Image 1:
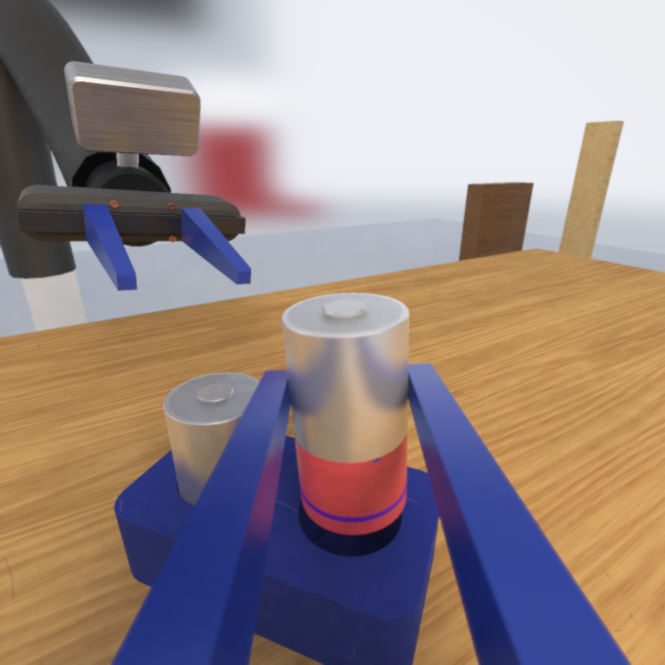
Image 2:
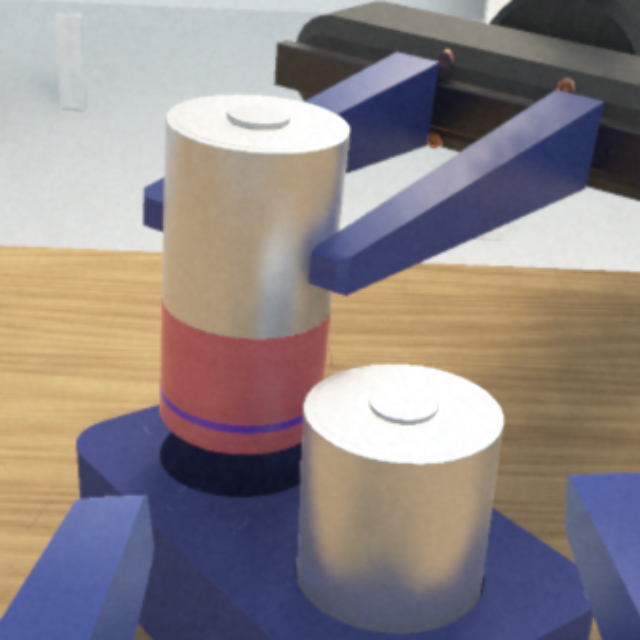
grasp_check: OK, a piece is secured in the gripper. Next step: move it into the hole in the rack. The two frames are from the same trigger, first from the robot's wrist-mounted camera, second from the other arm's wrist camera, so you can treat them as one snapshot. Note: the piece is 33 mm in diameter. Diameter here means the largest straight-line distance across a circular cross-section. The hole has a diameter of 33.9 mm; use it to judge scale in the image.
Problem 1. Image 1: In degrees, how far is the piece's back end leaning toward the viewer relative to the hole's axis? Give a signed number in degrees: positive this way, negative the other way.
0
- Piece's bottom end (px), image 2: (240, 411)
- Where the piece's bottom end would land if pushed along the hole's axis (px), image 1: (353, 513)
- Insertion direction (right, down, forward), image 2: [-0.04, 0.88, 0.48]
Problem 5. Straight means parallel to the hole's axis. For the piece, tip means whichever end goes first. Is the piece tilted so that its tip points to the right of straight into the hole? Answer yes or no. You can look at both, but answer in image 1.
yes
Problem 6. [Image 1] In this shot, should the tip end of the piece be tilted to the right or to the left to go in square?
It should be tilted to the left.
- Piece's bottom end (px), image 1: (353, 492)
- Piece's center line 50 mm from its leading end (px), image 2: (254, 179)
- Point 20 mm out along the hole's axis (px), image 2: (241, 367)
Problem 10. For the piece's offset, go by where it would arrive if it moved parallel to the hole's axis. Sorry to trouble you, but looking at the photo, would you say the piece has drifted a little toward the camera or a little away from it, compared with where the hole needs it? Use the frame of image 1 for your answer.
toward
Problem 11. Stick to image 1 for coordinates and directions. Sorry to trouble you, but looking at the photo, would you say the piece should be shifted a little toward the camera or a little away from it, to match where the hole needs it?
away
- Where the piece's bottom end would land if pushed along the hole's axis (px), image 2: (239, 448)
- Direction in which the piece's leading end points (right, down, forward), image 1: [0.06, 0.92, 0.39]
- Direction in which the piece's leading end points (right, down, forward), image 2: [-0.09, 0.86, 0.50]
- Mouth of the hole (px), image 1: (349, 511)
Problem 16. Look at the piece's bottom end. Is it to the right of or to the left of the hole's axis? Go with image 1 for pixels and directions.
Right
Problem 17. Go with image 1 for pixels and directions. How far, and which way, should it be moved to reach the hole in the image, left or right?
1 mm left
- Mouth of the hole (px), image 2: (241, 452)
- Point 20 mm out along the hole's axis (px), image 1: (350, 462)
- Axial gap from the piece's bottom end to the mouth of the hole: 9 mm
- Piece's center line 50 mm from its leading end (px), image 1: (346, 349)
